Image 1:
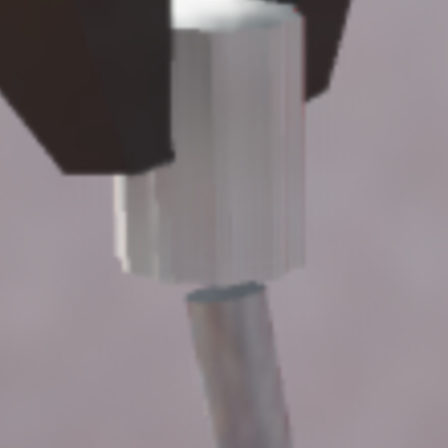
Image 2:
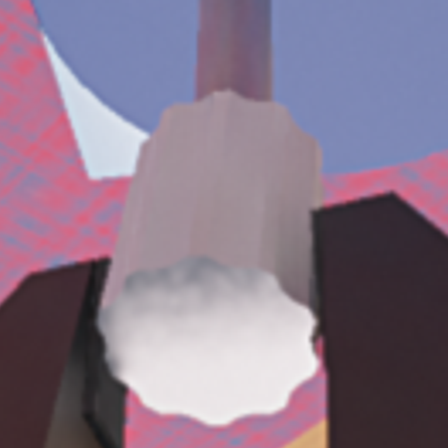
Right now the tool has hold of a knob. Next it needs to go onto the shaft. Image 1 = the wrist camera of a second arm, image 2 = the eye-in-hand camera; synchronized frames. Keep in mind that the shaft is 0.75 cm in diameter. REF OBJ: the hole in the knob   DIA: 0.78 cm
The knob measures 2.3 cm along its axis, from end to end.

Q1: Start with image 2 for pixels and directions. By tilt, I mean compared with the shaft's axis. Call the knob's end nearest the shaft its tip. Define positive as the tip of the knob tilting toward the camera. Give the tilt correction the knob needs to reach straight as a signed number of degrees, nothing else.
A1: 9

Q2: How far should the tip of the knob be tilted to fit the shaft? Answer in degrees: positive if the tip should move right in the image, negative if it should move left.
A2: -4°

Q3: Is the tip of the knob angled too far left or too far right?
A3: Too far right

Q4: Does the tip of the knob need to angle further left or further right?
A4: Further left

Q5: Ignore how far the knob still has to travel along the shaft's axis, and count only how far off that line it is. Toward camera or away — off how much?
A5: 1.3 mm away from the camera.
